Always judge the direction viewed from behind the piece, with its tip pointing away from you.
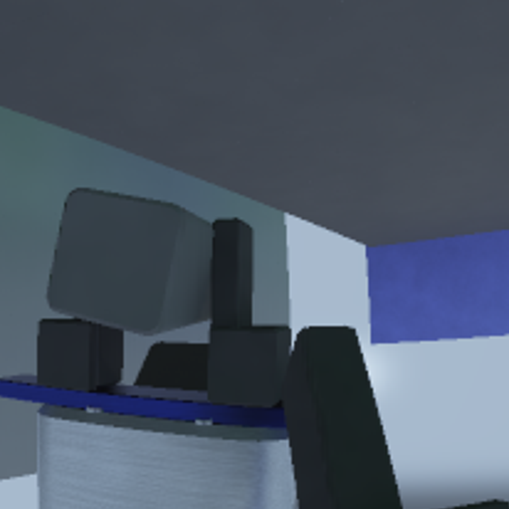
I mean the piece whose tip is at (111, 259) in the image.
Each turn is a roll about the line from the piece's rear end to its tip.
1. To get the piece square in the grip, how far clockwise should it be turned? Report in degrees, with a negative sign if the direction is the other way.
12
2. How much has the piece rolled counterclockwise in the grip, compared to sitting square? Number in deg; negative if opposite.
12
